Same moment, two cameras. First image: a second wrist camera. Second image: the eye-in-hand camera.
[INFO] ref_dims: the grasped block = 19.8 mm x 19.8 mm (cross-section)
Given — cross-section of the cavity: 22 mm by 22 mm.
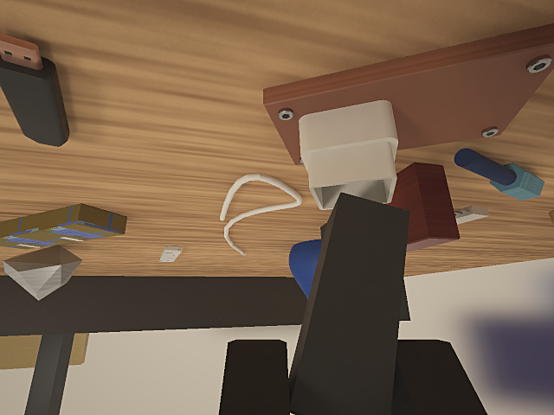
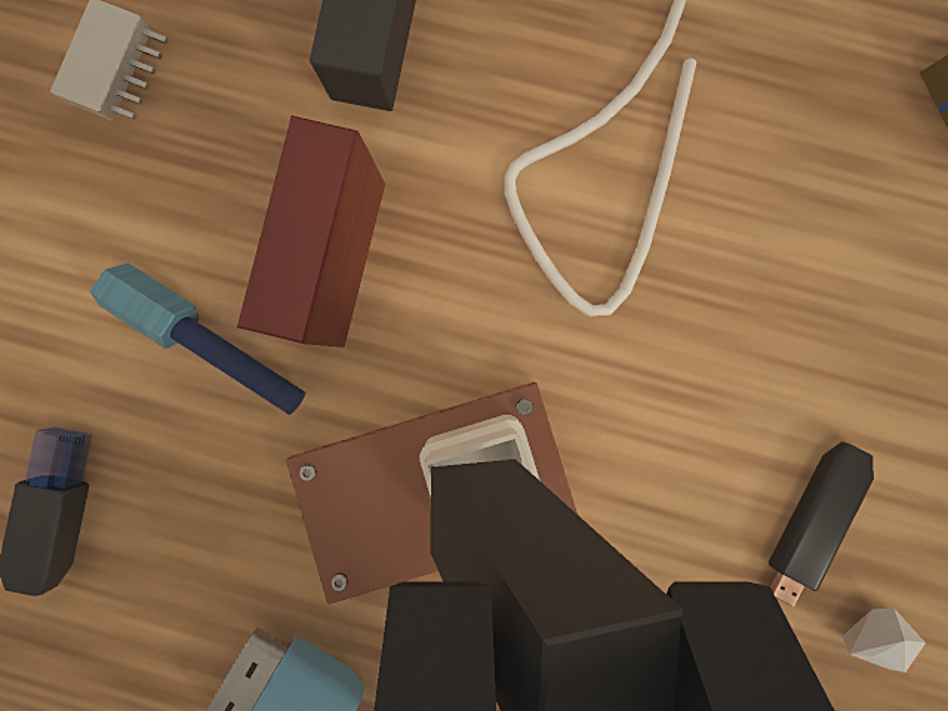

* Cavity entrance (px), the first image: (353, 195)
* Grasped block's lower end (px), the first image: (364, 215)
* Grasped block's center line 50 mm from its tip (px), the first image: (331, 398)
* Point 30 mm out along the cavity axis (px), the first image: (364, 293)
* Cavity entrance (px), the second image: (484, 496)
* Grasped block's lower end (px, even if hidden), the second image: (472, 503)
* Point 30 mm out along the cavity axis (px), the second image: (488, 541)
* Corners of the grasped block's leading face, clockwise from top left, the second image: (433, 468), (512, 460), (509, 536), (431, 548)
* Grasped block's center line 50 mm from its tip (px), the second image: (592, 670)
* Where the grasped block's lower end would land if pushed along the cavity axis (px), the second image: (472, 495)
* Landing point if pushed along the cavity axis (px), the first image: (361, 195)
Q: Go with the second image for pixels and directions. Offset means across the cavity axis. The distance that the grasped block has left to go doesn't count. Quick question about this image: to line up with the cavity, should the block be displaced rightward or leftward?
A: It should be displaced rightward.
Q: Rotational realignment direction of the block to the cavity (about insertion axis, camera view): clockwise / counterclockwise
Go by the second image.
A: counterclockwise
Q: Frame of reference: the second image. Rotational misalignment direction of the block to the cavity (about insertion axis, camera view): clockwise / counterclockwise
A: clockwise
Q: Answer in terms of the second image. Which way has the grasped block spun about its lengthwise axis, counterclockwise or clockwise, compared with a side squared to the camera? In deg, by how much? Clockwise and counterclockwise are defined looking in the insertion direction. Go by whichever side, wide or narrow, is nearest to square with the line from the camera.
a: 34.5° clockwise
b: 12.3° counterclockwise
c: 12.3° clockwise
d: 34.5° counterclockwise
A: a
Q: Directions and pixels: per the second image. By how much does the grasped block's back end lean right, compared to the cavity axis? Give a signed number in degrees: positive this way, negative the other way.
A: 18.3
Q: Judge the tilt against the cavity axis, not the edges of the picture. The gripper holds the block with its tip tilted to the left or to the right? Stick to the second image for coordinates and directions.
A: The tip is tilted to the left.
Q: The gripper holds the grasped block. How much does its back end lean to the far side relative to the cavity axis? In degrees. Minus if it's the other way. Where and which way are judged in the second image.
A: 11.0
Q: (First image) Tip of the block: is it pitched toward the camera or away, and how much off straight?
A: Away, 15.5°
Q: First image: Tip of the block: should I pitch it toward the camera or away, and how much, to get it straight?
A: Toward, 15.5°
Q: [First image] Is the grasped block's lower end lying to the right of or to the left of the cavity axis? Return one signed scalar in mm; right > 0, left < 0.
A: 2.7
